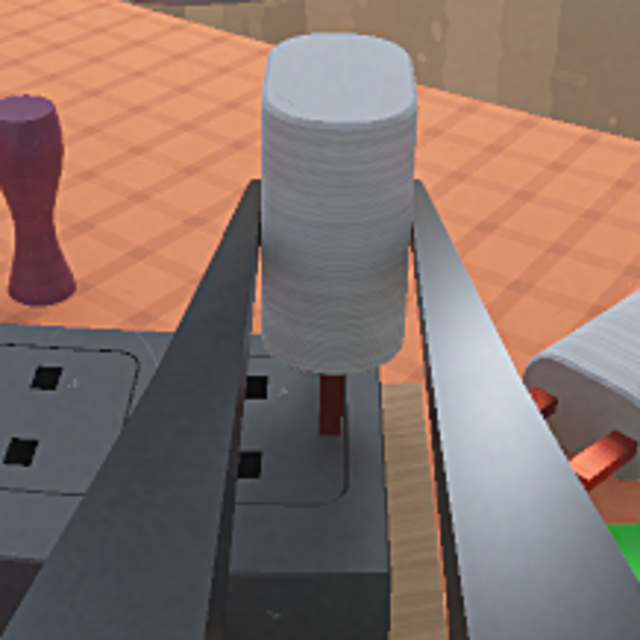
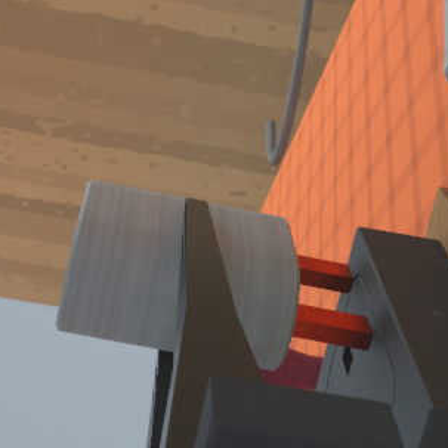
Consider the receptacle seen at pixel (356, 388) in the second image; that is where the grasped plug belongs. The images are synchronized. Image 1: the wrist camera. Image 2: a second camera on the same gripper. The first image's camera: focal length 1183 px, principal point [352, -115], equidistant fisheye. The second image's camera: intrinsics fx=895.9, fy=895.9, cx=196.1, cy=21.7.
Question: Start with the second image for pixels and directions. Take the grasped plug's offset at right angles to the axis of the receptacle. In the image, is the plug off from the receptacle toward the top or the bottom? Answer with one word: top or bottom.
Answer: top
